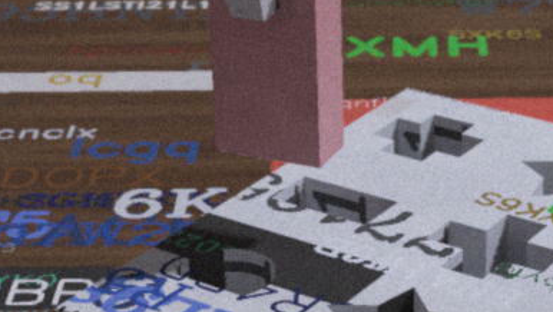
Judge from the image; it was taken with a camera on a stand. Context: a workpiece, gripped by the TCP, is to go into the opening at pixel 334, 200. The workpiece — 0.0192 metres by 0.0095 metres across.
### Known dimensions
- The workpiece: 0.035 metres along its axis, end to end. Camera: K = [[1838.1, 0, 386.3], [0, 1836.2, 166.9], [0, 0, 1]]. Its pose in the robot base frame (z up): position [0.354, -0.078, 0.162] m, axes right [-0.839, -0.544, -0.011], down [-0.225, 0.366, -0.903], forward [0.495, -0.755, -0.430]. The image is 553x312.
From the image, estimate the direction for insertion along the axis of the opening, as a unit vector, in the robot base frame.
[0.00, 0.00, -1.00]
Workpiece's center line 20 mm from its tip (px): (275, 37)
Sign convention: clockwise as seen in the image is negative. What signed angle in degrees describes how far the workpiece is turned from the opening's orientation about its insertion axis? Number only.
10
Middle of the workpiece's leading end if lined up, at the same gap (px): (332, 120)
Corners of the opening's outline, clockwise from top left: (270, 197), (304, 176), (398, 202), (365, 225)
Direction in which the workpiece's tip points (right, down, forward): [0.01, 0.90, 0.43]
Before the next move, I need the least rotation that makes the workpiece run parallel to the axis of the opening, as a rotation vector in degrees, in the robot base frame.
[0, 0, 0]
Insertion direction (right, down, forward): [0.01, 0.90, 0.43]
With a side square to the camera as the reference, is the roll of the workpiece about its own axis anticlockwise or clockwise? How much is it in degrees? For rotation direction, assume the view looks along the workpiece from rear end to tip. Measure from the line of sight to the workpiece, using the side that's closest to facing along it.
Clockwise, 27°
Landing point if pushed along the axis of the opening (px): (283, 230)
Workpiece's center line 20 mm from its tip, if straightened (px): (275, 37)
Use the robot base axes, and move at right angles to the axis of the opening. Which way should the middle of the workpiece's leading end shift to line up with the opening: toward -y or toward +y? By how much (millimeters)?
-y, 14.2 mm
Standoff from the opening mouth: 15.5 mm
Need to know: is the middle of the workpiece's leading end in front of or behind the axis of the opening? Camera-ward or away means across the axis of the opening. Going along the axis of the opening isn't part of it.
In front
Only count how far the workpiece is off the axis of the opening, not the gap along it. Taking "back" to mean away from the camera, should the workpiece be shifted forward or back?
back
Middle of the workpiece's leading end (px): (280, 148)
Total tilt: 0°
